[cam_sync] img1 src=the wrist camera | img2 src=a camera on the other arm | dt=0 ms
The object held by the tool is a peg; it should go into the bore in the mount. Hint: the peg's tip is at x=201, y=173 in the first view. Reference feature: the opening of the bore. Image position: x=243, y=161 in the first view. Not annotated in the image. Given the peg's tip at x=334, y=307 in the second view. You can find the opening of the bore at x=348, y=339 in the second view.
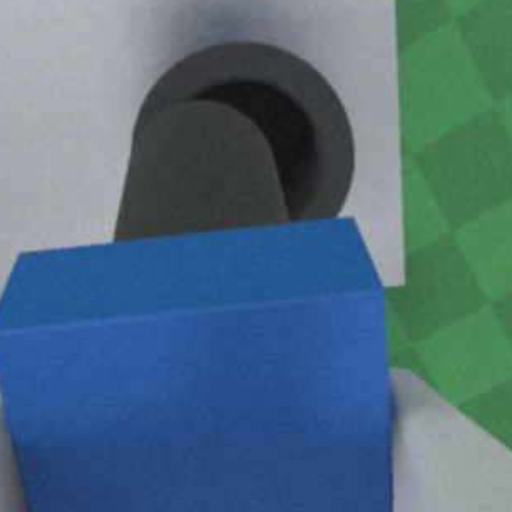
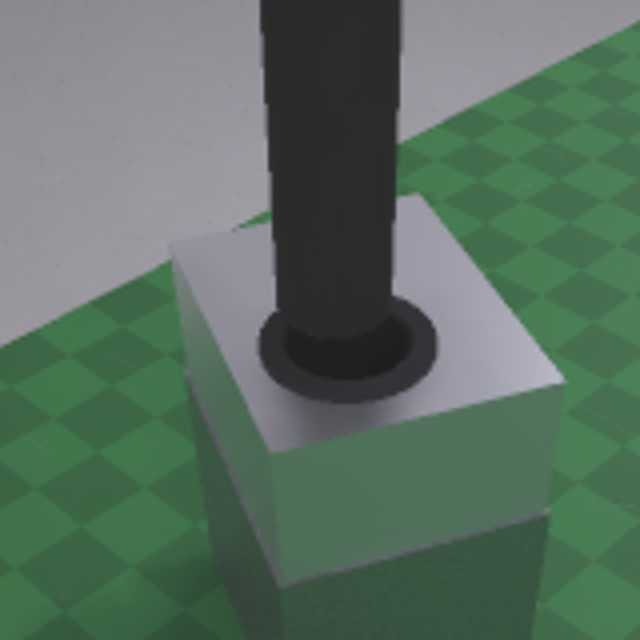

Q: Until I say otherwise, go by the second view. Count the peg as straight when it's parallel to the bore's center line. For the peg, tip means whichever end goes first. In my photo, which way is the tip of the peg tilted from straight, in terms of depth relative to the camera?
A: Away from the camera

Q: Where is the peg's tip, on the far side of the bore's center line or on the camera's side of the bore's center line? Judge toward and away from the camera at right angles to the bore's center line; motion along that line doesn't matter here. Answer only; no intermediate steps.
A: Far side

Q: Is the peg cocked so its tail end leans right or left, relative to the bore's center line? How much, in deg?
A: Right, 1 deg

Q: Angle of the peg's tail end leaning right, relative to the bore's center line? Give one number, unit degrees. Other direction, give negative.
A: 1

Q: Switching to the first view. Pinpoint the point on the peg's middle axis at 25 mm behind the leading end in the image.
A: x=202, y=206

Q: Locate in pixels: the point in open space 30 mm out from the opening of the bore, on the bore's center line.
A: x=243, y=200

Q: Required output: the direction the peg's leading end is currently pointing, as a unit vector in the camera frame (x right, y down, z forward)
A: [-0.07, -0.49, 0.87]

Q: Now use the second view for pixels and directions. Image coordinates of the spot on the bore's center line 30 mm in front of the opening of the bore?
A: x=346, y=240

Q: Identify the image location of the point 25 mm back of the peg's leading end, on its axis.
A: x=333, y=227

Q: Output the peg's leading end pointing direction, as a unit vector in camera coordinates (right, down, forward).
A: [-0.03, 0.63, 0.78]

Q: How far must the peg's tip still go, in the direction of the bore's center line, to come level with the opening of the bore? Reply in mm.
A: 4.4 mm

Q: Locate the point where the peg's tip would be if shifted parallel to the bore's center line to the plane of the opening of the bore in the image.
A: x=334, y=321

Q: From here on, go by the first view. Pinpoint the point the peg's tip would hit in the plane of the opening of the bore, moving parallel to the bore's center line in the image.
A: x=202, y=168
